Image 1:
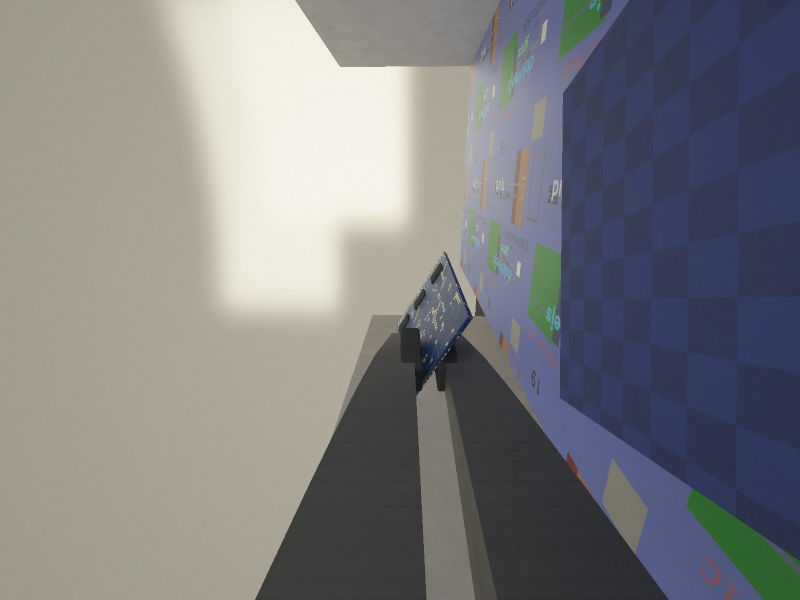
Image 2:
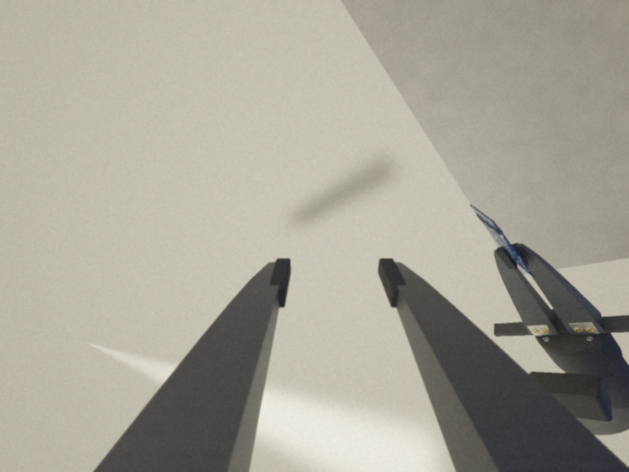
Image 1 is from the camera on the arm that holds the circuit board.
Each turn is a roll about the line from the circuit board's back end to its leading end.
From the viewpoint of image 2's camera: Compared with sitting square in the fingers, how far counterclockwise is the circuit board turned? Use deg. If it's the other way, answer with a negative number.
30

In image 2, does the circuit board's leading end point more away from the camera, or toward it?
Toward

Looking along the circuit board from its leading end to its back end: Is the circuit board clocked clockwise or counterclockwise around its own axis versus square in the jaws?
Counterclockwise
